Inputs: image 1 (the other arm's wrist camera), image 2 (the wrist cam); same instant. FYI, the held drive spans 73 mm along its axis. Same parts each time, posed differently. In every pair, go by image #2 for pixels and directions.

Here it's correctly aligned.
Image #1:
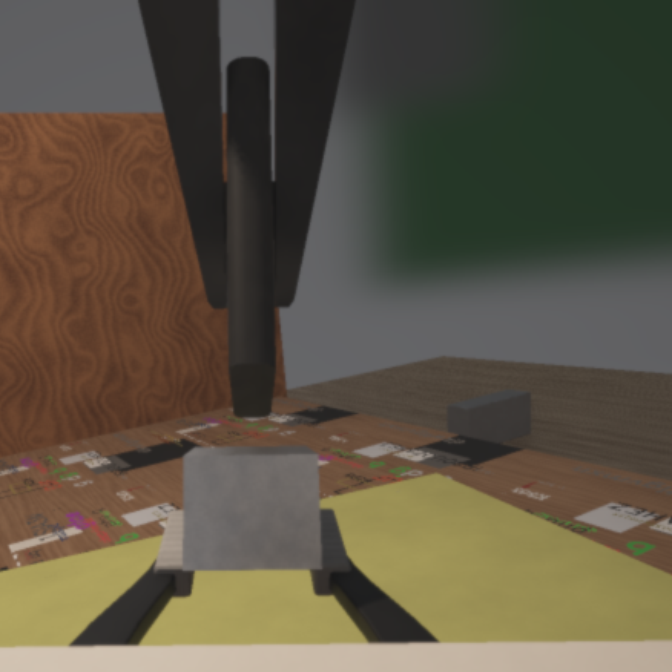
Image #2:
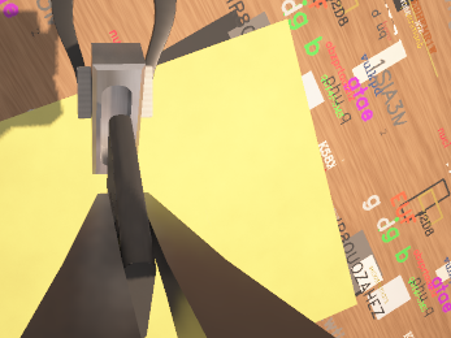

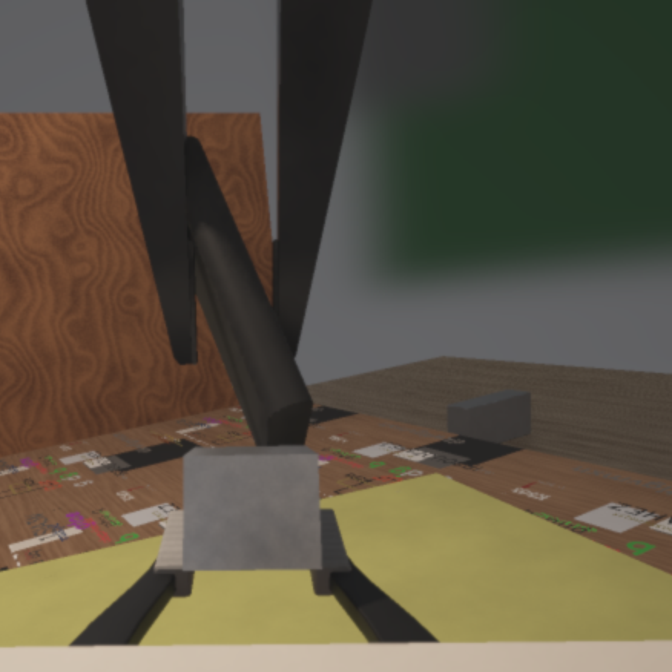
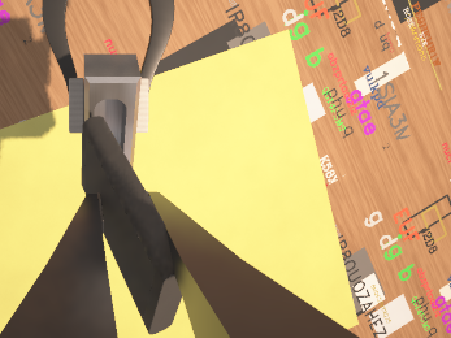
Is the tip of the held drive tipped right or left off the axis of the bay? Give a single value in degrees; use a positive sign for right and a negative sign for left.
-18.9
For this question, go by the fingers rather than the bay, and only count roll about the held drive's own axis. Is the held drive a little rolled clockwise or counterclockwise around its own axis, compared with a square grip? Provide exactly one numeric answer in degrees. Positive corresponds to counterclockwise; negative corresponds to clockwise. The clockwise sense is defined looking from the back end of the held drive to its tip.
-1.3
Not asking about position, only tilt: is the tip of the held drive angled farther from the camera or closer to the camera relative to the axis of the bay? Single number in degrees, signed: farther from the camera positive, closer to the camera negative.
-9.1
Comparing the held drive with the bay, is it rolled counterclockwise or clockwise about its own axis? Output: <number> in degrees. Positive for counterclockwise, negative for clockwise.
0.7

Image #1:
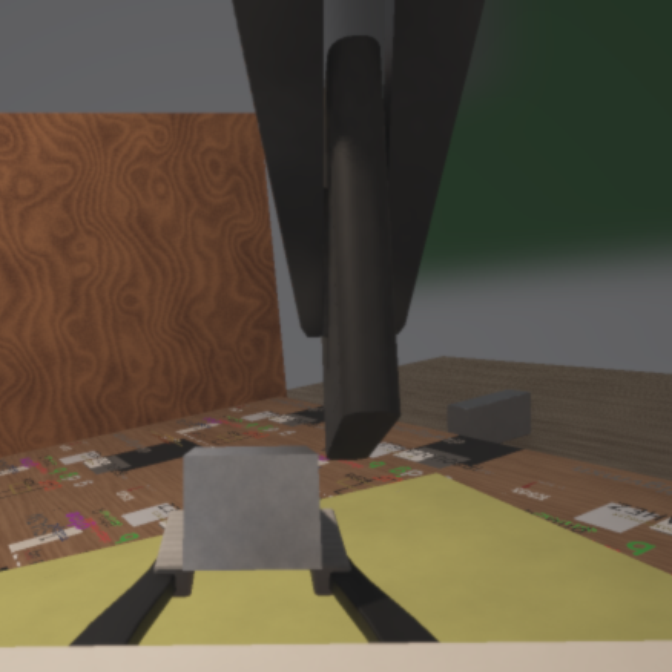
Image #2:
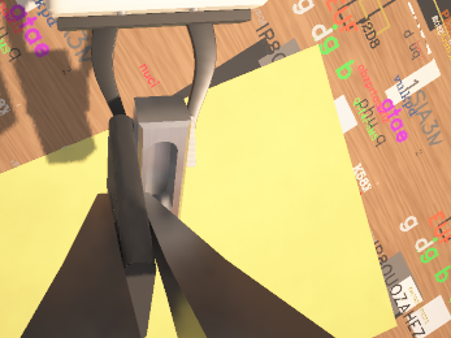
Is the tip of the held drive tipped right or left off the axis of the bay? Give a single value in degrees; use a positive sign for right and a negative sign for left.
0.0
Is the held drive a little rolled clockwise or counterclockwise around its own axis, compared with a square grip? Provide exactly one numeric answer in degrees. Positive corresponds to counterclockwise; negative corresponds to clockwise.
0.0
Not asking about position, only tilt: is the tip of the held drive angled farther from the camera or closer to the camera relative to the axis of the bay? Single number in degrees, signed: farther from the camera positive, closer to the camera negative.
0.0
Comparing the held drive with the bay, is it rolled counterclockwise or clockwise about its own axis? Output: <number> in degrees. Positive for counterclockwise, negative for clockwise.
-2.5
